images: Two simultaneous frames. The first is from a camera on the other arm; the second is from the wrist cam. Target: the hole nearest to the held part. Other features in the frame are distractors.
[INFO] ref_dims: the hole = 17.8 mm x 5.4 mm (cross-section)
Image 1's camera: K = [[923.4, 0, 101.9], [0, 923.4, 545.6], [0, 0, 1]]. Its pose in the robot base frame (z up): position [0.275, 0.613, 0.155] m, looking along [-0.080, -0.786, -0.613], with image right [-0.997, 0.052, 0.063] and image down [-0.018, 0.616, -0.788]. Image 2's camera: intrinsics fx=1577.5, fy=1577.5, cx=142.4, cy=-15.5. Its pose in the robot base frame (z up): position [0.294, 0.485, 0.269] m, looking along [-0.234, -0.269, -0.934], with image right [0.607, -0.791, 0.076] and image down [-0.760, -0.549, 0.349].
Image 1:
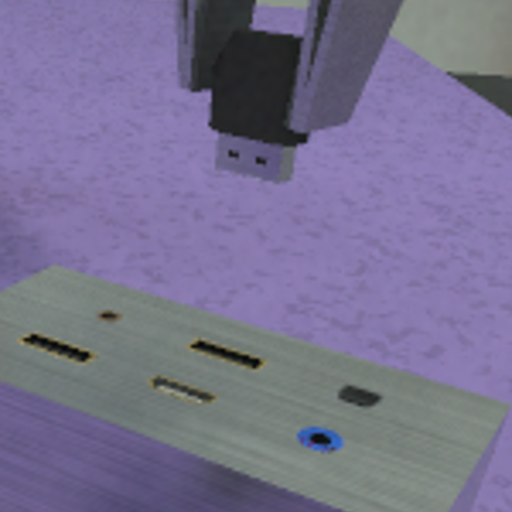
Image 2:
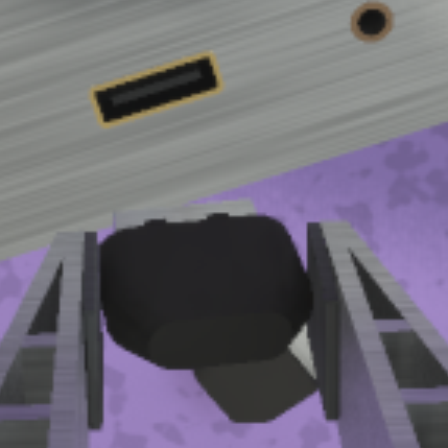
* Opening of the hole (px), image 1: (226, 354)
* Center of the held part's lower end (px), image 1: (252, 174)
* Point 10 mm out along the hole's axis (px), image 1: (232, 315)
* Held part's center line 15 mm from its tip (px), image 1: (261, 96)
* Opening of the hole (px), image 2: (156, 89)
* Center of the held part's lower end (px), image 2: (182, 220)
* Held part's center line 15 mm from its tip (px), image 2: (203, 286)
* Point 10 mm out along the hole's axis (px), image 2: (162, 118)
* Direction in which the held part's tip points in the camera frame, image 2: [-0.14, -0.36, 0.92]
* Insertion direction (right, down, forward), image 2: [-0.08, -0.35, 0.93]
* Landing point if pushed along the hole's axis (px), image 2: (154, 81)
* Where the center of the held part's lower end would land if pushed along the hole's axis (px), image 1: (223, 356)

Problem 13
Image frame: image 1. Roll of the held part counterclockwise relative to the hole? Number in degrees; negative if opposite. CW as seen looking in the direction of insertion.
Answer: -15

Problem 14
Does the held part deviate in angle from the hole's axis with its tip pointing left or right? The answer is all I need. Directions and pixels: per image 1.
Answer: Right

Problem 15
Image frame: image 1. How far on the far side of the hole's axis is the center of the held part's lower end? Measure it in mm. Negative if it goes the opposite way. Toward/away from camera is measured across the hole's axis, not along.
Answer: -1.3

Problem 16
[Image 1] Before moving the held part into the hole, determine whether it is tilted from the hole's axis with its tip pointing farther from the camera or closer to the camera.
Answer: Closer

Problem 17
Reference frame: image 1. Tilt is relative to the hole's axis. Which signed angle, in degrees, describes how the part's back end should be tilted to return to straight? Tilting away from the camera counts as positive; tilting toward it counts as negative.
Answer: -3°
